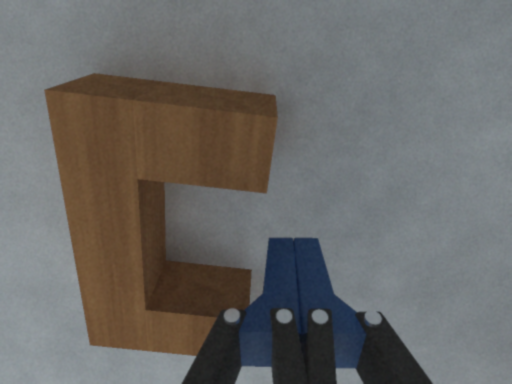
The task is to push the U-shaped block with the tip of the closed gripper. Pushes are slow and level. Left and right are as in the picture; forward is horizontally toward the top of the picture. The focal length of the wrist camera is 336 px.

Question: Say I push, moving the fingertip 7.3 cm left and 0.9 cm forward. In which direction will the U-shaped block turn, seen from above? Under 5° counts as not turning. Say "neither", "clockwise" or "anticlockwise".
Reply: neither

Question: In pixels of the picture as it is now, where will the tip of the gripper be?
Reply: (106, 233)

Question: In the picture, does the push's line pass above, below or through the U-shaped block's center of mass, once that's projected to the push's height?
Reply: Through it

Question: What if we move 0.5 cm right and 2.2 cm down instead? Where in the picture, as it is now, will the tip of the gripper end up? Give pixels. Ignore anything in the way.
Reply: (299, 224)
